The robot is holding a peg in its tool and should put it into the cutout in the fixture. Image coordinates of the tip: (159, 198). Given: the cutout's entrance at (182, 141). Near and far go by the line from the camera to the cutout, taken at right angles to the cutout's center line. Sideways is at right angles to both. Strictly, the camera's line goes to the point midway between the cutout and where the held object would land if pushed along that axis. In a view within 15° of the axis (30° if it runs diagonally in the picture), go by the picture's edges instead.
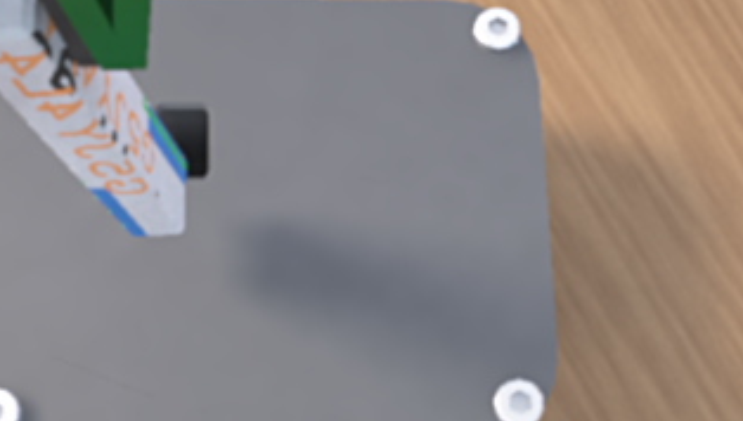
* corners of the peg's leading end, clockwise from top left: (138, 166), (182, 163), (180, 230), (136, 233)
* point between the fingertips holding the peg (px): (36, 48)
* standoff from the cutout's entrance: 9.2 mm
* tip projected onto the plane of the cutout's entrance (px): (174, 230)
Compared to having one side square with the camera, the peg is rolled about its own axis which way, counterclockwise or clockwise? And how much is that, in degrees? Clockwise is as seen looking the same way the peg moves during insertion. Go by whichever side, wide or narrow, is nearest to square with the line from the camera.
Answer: 36° clockwise
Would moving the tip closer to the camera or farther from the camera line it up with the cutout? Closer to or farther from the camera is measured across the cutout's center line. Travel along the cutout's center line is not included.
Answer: farther
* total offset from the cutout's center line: 12.5 mm
